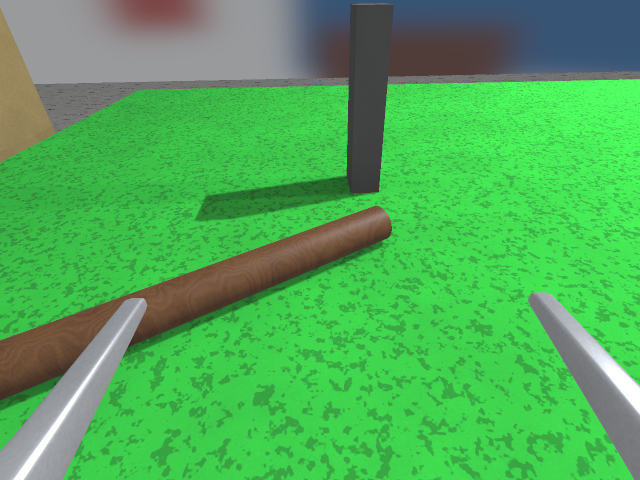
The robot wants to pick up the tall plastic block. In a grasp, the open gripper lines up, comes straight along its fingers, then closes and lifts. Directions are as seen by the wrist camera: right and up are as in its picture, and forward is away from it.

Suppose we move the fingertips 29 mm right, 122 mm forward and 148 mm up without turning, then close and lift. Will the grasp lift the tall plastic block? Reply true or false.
true
